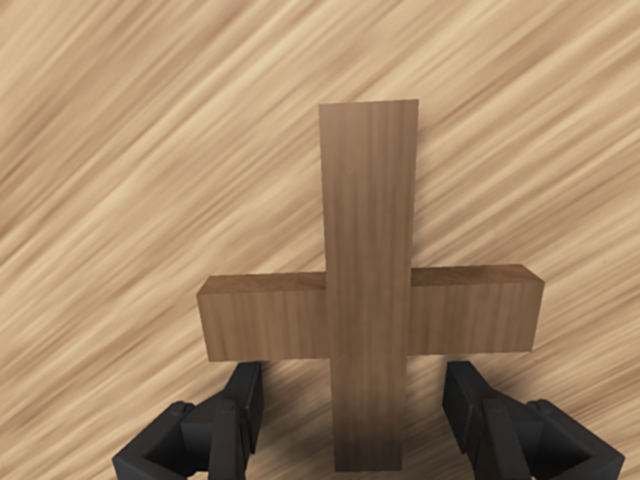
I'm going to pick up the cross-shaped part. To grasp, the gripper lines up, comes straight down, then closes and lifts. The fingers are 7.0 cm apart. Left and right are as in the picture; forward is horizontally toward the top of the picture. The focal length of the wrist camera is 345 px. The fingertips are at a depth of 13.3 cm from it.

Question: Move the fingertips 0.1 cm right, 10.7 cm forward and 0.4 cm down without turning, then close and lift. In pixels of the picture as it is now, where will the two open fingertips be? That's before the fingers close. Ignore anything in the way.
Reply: (246, 83) and (486, 79)

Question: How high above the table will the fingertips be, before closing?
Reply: 0.4 cm

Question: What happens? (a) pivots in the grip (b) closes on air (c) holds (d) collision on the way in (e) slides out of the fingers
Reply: c
